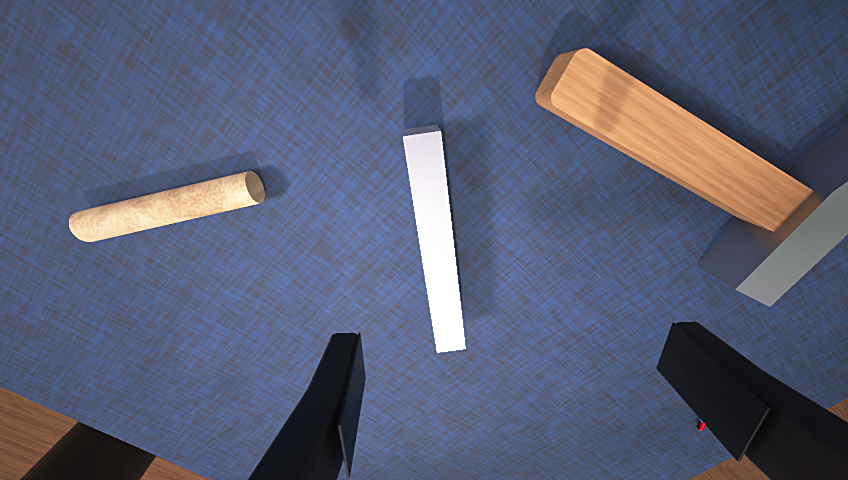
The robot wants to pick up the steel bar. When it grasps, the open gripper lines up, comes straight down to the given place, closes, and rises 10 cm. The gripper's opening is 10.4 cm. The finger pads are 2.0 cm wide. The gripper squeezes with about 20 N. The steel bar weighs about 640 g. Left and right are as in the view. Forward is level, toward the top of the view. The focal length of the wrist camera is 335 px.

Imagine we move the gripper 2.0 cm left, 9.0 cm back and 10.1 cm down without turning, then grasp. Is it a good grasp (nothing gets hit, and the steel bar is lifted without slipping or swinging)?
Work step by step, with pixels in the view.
Open fingertips: (363, 351) and (506, 346)
Their height above the table: 1.1 cm
Way in: clear.
Between the pads: nothing. They close 0.6 cm to the side of it.
Answer: No.

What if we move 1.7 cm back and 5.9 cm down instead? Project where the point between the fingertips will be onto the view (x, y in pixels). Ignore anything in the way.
(480, 295)

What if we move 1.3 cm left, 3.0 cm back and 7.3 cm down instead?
(451, 301)

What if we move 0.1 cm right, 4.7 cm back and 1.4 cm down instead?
(497, 411)

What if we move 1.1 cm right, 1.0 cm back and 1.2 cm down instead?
(532, 349)

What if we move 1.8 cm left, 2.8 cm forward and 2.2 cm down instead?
(458, 249)

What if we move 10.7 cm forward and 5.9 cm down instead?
(502, 17)

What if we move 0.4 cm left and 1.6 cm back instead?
(498, 385)

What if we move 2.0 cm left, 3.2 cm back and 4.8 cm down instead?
(443, 333)
